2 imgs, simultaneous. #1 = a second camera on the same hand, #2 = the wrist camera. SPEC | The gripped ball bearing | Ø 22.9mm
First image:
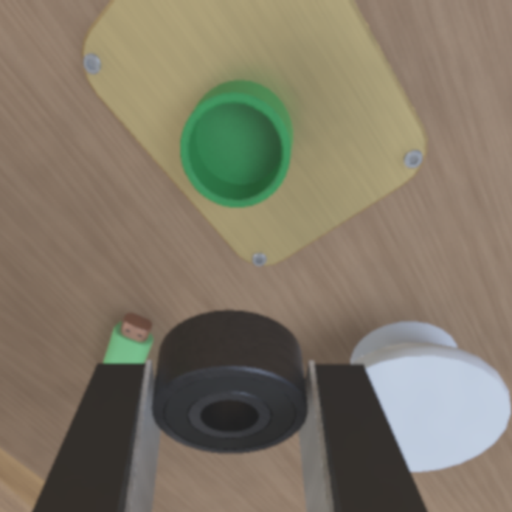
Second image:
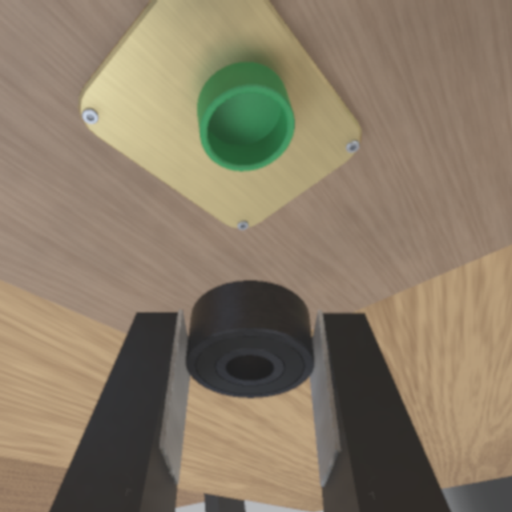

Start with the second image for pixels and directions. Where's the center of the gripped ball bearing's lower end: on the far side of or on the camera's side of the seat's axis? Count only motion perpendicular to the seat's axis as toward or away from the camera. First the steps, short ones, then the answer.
The second image: leading end at (250, 321), seat at (247, 133)
The first image: leading end at (229, 360), seat at (234, 155)
Let g be the gap along the axis, d the offset away from the second image's camera, and s the offset to the right in the second image
s ≈ -7.6 mm
In the second image it looks 32.4 mm out along the axis: 0.59 g + 0.81 d + 0.04 s = 32.4
In the first image it looks 28.2 mm out along the axis: 0.36 g - 0.82 d + 0.44 s = 28.2
Solving: g = 67.5 mm, d = -8.8 mm
Final answer: camera's side
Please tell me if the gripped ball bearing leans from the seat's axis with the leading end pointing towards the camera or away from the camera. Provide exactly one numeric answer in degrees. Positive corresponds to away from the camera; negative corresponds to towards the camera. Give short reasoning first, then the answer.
Leading end at (250, 321)
10 mm back along its center line: (249, 365)
If it were straight, that would be at (257, 368)
The difference has a component of 3.5 px towards the camera
At about 2.31 px/mm, that's 3.5 / 2.31 = 1.5 mm
Its back end leans asin(1.5 / 10) = 9° that way, so its leading end points away from the camera
Final answer: 9
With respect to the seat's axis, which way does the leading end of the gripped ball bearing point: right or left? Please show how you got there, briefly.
Leading end at (250, 321)
10 mm back along its center line: (249, 365)
If it were straight, that would be at (257, 368)
The difference has a component of 6.7 px left
At about 5.57 px/mm, that's 6.7 / 5.57 = 1.2 mm
Its back end leans asin(1.2 / 10) = 7° that way, so its leading end points right
Final answer: right
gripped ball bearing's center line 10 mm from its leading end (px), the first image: (229, 413)
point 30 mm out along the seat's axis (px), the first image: (214, 209)
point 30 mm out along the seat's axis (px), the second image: (263, 206)
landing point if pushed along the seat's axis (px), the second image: (216, 112)
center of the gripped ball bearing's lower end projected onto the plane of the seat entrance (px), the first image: (267, 186)
